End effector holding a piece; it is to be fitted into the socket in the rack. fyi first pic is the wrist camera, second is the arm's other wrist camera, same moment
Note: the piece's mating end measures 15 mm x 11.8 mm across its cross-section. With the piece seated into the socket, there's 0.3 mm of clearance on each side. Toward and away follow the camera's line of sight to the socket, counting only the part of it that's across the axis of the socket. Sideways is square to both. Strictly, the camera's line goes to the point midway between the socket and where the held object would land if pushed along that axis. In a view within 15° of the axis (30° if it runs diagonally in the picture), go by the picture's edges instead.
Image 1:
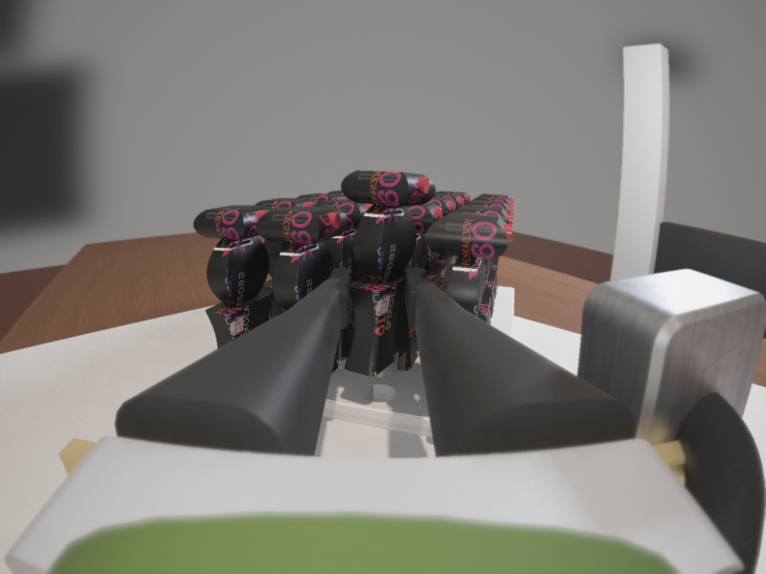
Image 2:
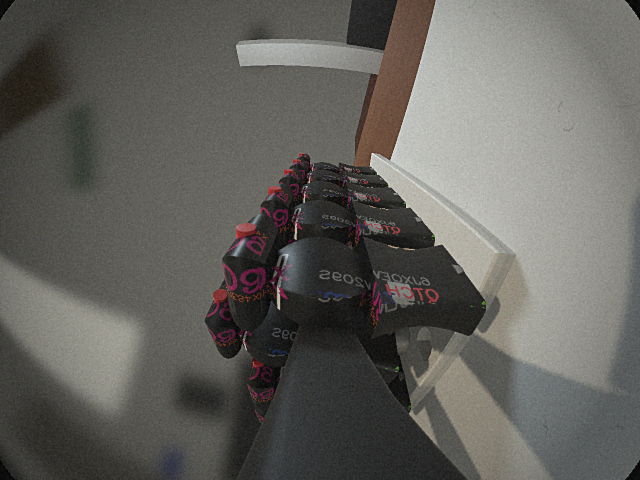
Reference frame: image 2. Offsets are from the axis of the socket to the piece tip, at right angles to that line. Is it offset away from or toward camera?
Away
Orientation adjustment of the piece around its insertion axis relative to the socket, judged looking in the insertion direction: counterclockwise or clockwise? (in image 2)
counterclockwise
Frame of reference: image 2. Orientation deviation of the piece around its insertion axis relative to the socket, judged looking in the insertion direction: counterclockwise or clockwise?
clockwise
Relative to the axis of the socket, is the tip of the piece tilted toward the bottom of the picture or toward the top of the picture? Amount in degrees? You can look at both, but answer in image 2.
Down, 2.4 degrees
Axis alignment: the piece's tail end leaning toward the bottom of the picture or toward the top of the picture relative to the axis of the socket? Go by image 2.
Up
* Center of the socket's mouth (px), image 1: (378, 393)
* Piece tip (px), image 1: (379, 370)
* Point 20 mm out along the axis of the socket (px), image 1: (379, 350)
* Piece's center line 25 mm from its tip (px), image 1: (382, 315)
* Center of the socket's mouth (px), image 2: (423, 344)
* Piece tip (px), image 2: (403, 338)
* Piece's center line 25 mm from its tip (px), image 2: (348, 335)
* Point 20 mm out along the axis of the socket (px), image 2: (380, 345)
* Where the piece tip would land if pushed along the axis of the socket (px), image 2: (419, 338)
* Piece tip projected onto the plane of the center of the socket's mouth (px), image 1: (379, 387)
